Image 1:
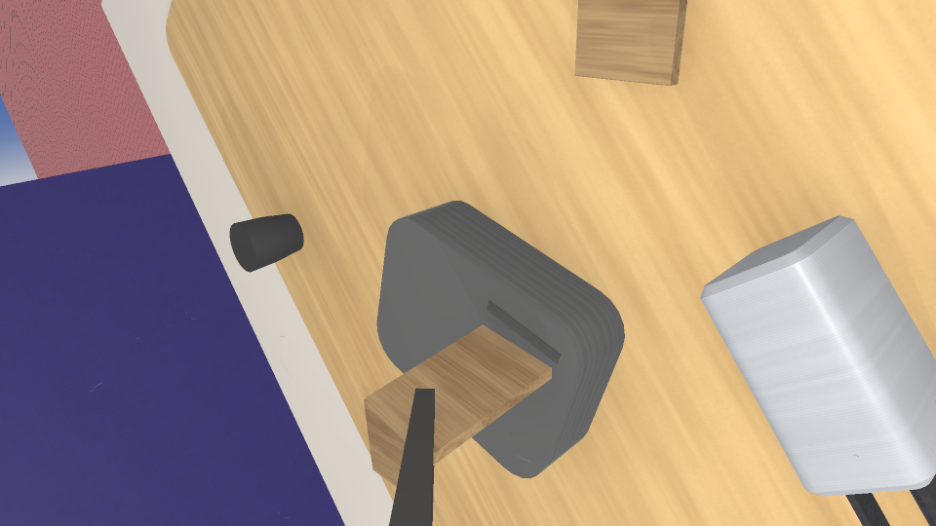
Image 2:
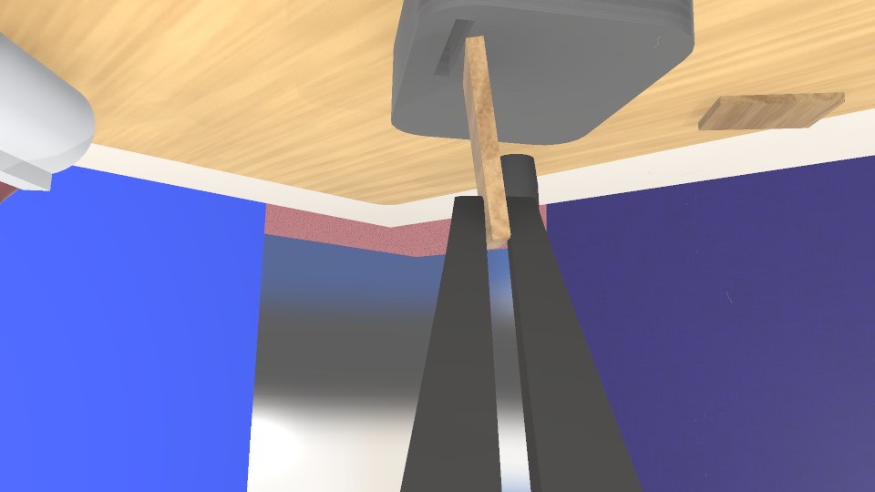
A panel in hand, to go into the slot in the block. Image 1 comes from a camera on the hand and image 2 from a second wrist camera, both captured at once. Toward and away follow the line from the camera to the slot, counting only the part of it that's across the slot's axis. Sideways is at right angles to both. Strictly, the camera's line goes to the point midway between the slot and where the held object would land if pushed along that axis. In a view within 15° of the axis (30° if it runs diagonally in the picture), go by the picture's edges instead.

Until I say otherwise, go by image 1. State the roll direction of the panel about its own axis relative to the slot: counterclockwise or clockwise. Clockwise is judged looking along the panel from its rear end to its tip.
Counterclockwise

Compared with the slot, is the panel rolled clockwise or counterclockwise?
Counterclockwise

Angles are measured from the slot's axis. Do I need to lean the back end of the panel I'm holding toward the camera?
Yes.

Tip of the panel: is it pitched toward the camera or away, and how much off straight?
Toward, 8.9°

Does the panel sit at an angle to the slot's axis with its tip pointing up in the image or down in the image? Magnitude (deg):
Up, 2.8 degrees

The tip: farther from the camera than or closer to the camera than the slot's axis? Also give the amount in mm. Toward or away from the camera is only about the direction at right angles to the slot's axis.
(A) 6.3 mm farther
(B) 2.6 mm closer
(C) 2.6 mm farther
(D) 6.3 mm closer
C

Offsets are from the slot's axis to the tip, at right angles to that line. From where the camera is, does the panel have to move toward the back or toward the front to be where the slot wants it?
front

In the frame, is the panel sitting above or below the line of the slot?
Below

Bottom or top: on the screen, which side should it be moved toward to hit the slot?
top
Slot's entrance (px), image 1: [522, 331]
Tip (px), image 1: [516, 349]
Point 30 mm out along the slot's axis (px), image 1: [442, 376]
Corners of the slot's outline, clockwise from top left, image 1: [489, 299], [561, 354], [557, 364], [486, 309]
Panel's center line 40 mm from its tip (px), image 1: [399, 428]
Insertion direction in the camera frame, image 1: [0.71, -0.30, 0.64]
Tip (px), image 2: [472, 61]
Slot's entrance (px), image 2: [452, 50]
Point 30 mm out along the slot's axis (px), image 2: [449, 181]
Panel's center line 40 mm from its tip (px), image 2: [496, 241]
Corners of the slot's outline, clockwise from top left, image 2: [456, 18], [474, 21], [449, 76], [433, 74]
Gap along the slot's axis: 3.0 mm
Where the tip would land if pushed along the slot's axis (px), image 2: [472, 48]
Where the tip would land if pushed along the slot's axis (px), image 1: [523, 345]

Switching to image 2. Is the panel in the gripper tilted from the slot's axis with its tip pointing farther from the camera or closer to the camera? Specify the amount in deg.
Closer, 4.1 degrees
